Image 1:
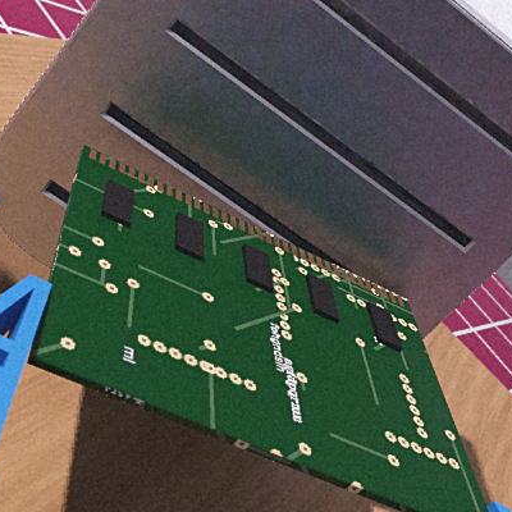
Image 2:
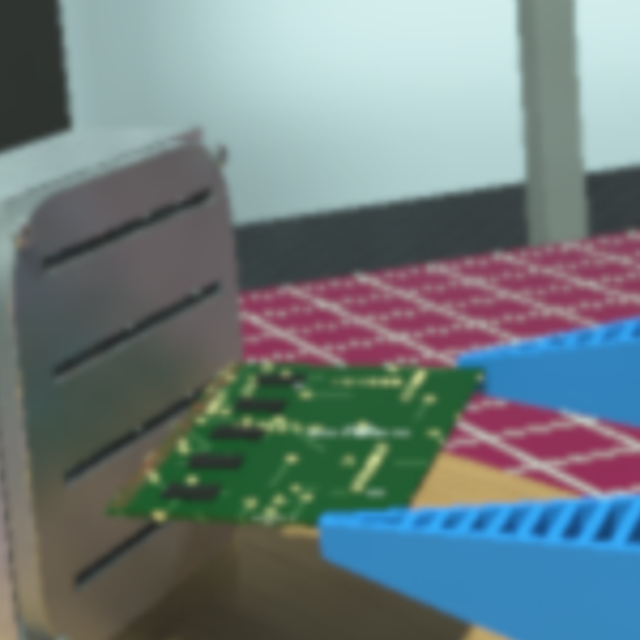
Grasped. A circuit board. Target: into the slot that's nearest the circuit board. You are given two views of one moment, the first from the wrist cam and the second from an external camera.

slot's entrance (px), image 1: (260, 216)
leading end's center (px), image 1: (253, 229)
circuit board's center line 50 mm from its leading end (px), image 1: (278, 419)
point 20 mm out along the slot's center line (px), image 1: (261, 270)
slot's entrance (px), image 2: (153, 425)
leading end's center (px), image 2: (171, 433)
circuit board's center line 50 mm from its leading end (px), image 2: (406, 442)
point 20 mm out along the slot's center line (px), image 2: (240, 431)
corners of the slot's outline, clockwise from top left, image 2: (67, 473), (227, 374), (227, 384), (68, 484)
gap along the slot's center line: 4.6 mm
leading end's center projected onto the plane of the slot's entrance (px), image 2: (151, 432)
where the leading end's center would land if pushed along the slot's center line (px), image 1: (253, 217)

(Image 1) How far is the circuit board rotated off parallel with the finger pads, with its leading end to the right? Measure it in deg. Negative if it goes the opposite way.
-5.0

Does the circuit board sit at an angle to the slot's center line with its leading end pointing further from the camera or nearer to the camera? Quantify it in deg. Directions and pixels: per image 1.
nearer, 3.1 degrees

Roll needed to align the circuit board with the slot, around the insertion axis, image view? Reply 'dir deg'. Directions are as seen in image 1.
cw 7.3

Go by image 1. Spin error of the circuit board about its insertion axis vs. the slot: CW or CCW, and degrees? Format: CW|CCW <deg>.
CCW 7.3

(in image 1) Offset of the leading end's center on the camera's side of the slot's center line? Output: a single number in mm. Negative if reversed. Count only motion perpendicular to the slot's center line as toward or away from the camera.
-0.3

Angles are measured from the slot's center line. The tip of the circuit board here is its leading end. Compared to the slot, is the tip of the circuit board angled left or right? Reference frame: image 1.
Left.

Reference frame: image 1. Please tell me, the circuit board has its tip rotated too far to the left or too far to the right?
Too far to the left.

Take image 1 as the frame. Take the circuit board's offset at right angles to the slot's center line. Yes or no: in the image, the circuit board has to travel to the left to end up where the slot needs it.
No

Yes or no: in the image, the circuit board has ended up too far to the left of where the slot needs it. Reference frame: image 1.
Yes
